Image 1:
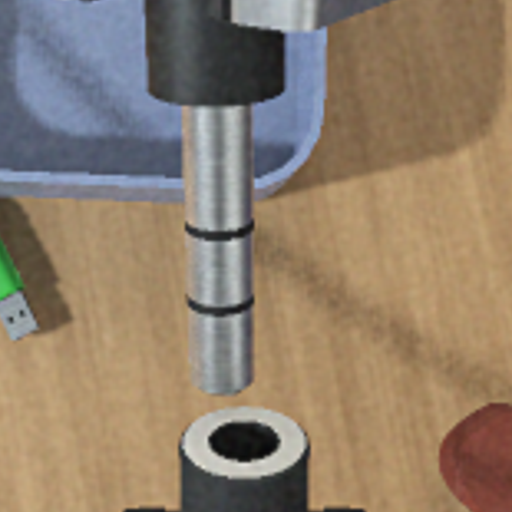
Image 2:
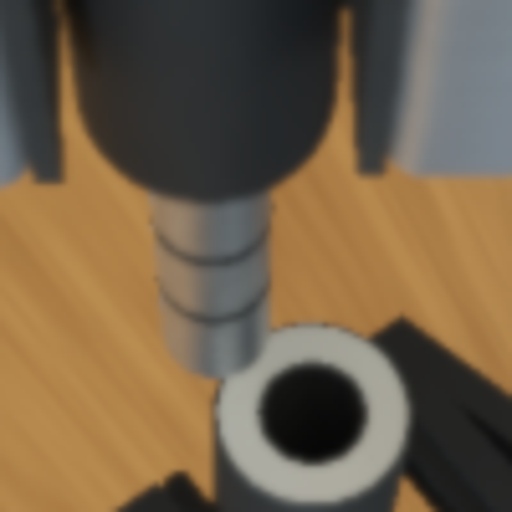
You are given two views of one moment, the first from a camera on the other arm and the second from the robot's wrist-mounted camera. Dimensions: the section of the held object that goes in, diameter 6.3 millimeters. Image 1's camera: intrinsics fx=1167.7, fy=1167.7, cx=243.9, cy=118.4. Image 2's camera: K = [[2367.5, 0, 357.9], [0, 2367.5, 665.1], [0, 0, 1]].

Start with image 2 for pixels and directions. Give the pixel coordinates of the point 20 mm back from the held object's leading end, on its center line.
(210,180)

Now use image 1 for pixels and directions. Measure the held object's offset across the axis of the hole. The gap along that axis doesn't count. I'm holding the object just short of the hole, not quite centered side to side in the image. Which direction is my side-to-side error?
Leftward.

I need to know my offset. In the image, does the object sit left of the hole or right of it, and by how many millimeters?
Left of it, 2 mm

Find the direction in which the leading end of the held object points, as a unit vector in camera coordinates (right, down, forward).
[0.01, 0.95, 0.31]

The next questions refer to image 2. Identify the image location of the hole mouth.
(312,413)

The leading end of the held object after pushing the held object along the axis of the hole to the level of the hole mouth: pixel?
(216,346)

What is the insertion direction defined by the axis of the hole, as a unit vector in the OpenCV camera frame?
[-0.06, 0.26, 0.96]

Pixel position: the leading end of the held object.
(216,334)

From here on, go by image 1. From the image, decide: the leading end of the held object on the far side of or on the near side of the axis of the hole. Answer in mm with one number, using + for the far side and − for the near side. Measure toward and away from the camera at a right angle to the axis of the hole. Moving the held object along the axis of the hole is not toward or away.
7

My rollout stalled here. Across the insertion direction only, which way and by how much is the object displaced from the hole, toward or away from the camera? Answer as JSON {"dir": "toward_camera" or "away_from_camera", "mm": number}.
{"dir": "away_from_camera", "mm": 7}

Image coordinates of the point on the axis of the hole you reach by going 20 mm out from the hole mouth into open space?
(244,240)

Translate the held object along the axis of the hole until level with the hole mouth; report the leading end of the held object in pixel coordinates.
(222,400)

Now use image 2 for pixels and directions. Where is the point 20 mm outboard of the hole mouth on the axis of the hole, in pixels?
(327,272)

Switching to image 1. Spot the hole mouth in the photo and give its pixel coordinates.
(244,440)

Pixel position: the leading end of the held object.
(222,384)

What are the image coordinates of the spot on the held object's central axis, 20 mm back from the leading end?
(218,191)

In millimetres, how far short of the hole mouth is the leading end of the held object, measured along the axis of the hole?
2 mm
